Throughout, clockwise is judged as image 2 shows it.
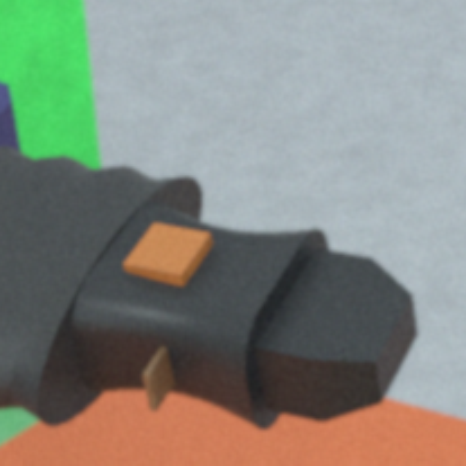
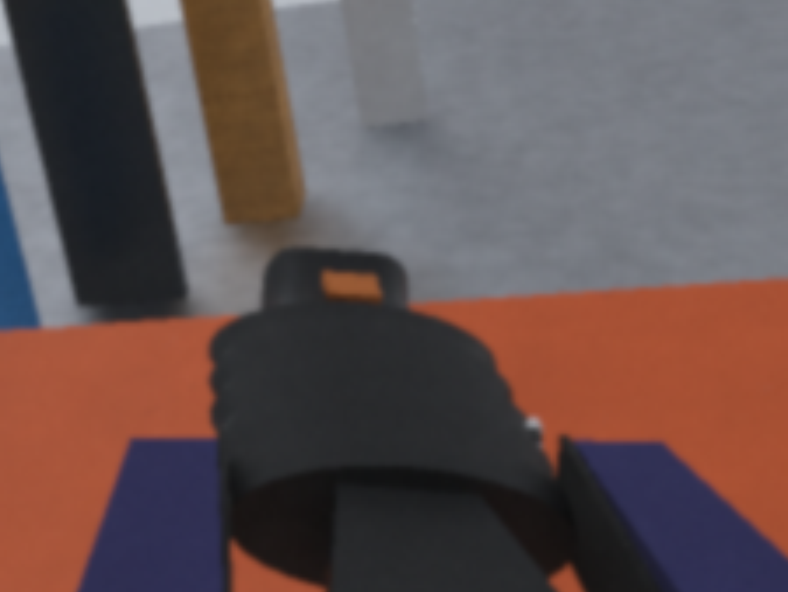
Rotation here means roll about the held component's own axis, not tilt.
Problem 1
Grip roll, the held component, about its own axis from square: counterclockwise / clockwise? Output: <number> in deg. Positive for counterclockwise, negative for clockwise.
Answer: -5
